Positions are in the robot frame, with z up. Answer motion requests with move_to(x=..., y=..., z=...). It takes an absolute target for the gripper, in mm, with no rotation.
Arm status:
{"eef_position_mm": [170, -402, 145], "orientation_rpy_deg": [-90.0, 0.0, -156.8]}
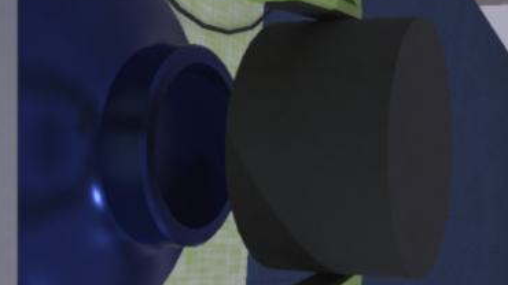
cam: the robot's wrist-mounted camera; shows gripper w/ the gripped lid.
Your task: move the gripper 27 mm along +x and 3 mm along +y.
move_to(x=197, y=-399, z=145)

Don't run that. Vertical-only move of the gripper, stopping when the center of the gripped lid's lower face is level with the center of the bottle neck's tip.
move_to(x=170, y=-402, z=122)
